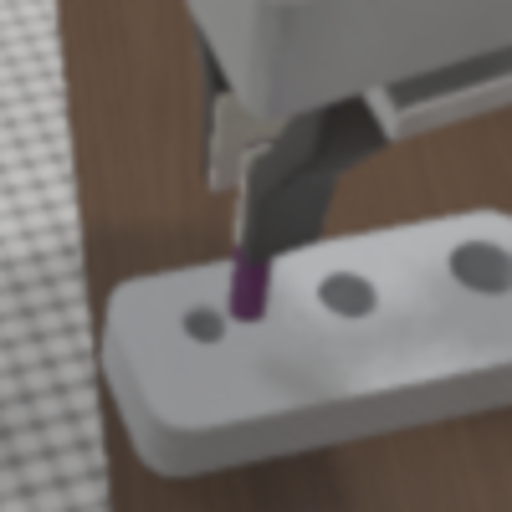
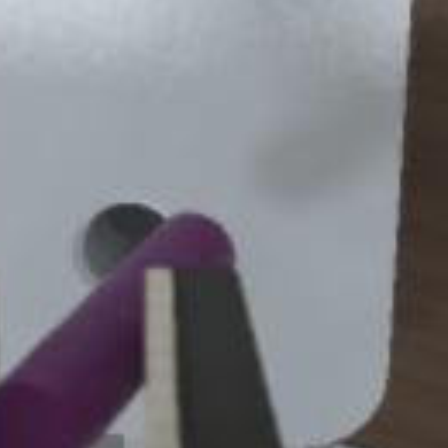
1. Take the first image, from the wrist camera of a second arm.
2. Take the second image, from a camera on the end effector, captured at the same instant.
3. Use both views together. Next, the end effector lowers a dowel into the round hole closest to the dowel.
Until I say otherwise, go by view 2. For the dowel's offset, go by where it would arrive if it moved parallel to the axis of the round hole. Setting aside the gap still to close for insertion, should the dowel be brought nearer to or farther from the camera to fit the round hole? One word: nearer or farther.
farther

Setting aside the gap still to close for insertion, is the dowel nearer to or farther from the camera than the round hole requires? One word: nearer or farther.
nearer

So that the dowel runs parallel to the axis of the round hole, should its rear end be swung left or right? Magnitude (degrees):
Right, 13.8 degrees

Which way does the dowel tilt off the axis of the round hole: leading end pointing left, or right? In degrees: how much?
Right, 13.8 degrees

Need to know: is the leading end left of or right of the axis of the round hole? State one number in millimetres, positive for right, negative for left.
6.4

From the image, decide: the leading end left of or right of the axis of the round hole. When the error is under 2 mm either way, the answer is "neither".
Right
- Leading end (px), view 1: [246, 311]
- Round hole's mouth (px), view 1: [206, 323]
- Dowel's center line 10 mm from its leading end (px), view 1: [251, 275]
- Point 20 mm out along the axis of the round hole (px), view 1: [222, 266]
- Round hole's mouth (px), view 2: [129, 251]
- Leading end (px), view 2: [193, 254]
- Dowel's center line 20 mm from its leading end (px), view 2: [123, 330]
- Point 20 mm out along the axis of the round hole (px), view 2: [107, 328]
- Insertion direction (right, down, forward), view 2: [0.10, -0.19, 0.98]
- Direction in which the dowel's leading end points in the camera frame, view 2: [0.34, -0.17, 0.93]
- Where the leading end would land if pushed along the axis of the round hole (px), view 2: [200, 214]
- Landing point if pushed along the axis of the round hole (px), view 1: [236, 343]

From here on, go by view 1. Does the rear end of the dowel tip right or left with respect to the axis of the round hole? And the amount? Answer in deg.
Left, 7.6 degrees

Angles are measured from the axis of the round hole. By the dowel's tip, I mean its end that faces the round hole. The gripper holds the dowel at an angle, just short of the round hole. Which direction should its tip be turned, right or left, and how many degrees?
Left, 7.6 degrees
